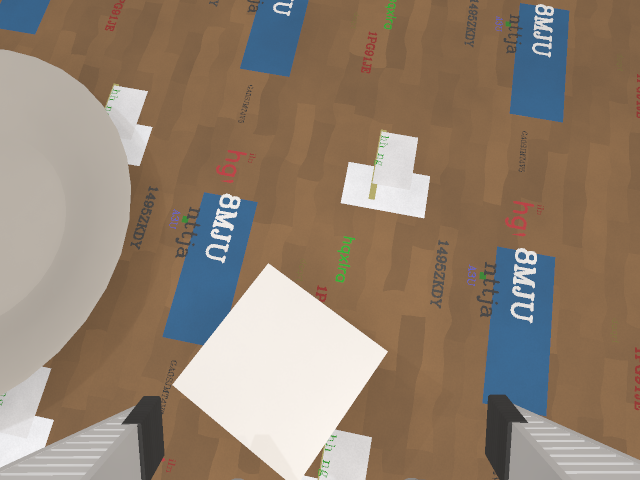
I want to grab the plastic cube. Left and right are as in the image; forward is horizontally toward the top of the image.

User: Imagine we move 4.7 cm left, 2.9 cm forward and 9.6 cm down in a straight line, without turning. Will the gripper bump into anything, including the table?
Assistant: Yes.
